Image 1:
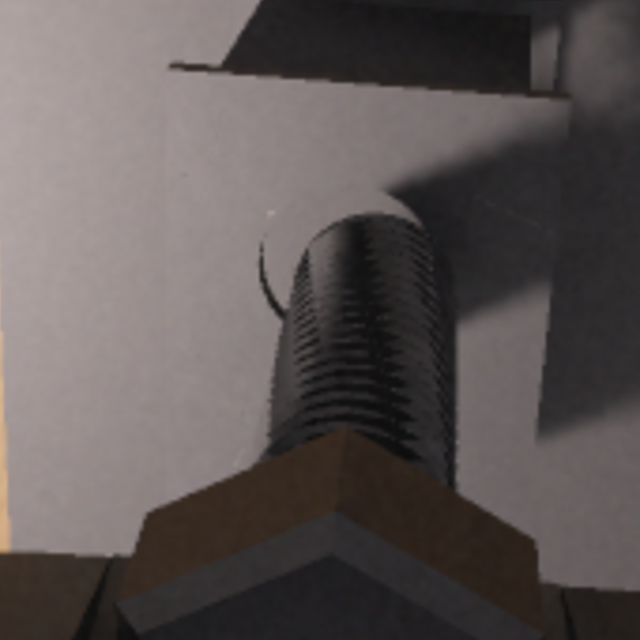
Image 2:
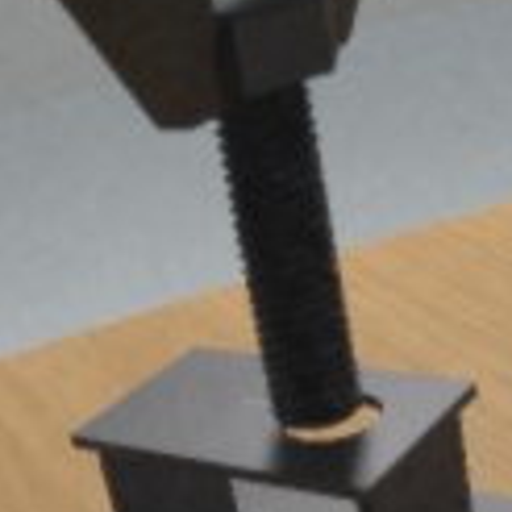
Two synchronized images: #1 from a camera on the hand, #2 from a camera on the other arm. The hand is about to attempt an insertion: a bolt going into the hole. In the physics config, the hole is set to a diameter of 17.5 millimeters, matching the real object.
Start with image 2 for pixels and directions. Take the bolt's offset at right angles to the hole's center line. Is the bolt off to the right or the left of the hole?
It's off to the left.
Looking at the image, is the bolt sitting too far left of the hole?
Yes
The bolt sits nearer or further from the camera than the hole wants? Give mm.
Nearer, 2.0 mm.
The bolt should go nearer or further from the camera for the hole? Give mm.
Further, 2.0 mm.
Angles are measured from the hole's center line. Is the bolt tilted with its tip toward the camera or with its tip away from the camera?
It's tilted 2° with its tip away from the camera.
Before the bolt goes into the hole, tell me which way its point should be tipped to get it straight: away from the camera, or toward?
Toward
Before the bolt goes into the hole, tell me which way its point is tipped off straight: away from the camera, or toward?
Away
